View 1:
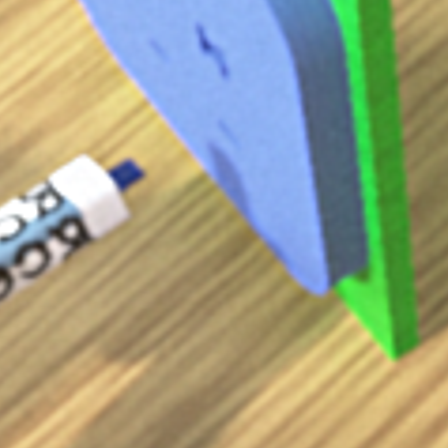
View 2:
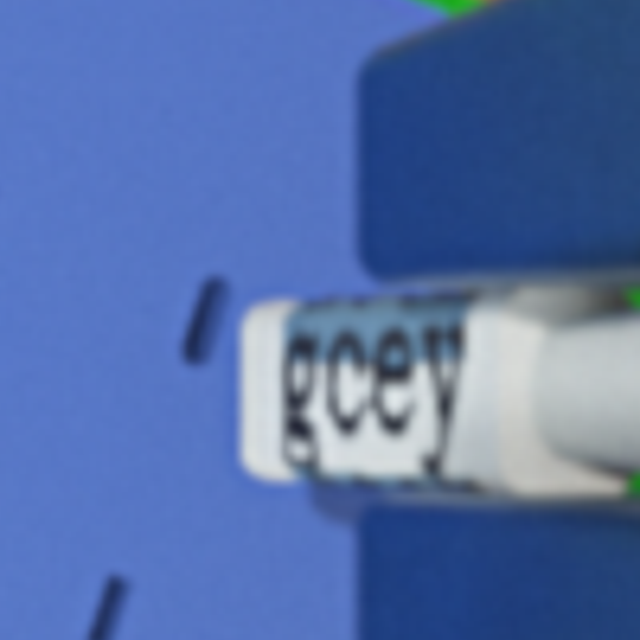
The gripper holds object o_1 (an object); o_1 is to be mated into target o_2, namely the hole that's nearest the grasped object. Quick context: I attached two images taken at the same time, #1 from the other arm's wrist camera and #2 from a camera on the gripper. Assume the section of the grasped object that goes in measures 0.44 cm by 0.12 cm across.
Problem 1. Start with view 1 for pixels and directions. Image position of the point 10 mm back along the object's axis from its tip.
[68, 211]
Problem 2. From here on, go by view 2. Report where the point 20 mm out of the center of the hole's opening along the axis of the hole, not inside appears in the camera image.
[349, 338]
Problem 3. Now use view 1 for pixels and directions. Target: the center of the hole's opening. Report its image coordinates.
[230, 135]
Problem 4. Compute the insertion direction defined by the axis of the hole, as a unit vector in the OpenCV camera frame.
[0.82, -0.51, 0.26]
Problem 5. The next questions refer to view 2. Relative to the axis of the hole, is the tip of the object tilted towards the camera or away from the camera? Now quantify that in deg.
1 degree towards
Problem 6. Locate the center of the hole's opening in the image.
[206, 321]
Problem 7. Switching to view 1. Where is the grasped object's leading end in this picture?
[137, 166]
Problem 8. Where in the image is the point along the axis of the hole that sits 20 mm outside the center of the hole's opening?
[89, 218]
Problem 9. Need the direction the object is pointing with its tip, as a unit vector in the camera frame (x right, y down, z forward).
[0.78, -0.55, 0.28]
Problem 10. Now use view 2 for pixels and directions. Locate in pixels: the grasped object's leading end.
[268, 390]
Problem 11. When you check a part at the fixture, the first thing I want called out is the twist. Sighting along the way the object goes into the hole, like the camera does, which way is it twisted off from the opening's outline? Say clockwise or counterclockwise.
counterclockwise
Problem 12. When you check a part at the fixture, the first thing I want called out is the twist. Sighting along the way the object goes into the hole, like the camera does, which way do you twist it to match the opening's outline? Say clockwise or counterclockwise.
clockwise
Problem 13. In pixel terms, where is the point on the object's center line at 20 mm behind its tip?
[437, 390]
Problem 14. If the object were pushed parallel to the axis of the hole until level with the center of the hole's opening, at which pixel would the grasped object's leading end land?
[191, 378]
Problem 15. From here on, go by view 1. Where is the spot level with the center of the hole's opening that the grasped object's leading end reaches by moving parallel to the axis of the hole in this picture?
[216, 119]
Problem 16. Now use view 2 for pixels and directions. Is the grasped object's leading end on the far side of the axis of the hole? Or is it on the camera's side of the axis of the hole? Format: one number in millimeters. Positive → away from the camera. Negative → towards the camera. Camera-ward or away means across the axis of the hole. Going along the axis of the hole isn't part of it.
-0.4
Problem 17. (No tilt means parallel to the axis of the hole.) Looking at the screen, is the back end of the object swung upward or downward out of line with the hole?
upward
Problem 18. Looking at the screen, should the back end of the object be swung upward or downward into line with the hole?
downward
